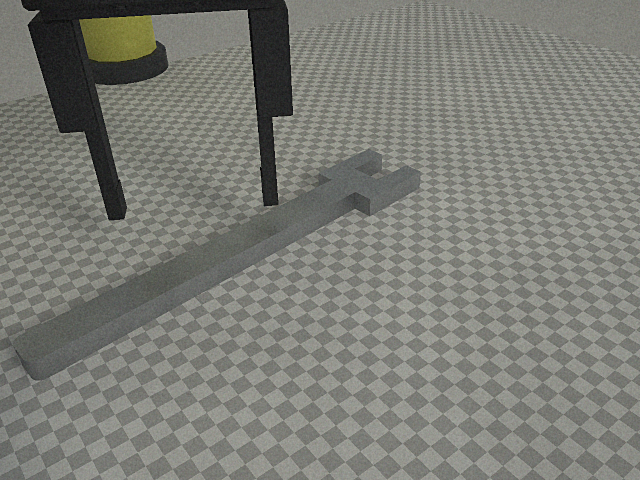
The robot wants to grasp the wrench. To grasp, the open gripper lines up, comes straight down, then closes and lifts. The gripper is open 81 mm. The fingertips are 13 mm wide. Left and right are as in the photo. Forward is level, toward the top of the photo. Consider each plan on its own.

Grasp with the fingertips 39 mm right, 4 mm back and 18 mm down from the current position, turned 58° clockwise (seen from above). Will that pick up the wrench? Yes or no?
Yes

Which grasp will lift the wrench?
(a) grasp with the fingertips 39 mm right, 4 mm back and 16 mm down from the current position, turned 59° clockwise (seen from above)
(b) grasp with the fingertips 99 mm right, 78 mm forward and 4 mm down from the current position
(a)

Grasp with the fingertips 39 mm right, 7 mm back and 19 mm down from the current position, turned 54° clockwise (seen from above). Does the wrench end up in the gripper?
Yes

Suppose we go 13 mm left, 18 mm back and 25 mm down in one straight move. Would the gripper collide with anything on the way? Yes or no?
Yes

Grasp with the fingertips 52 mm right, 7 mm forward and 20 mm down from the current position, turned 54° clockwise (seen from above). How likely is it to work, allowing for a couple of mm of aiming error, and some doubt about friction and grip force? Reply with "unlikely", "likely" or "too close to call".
likely

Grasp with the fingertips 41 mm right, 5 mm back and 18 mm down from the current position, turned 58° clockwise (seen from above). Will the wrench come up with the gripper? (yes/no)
yes

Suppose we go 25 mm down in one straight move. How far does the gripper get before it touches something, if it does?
About 13 mm

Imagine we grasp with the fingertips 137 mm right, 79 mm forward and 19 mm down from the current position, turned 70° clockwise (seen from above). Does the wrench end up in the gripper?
No

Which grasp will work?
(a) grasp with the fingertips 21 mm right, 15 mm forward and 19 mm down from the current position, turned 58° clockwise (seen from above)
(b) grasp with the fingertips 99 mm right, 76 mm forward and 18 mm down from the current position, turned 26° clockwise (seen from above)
(a)
